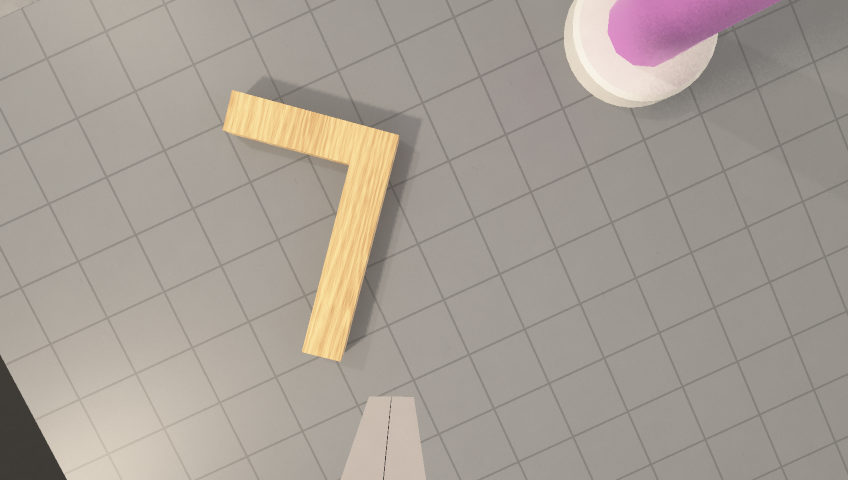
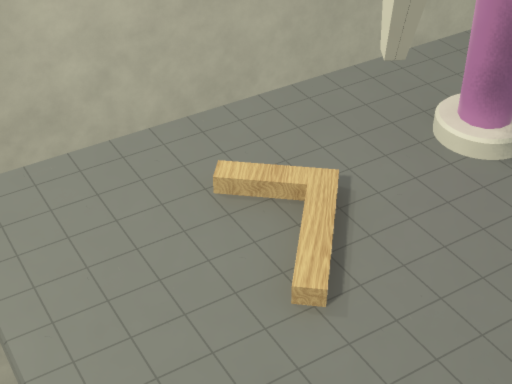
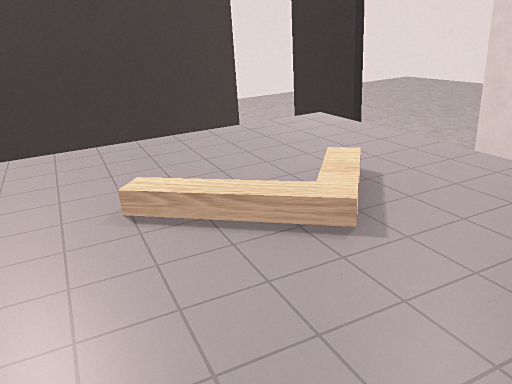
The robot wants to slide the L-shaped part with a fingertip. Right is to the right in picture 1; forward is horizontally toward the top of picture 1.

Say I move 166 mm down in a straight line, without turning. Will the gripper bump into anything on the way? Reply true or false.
false
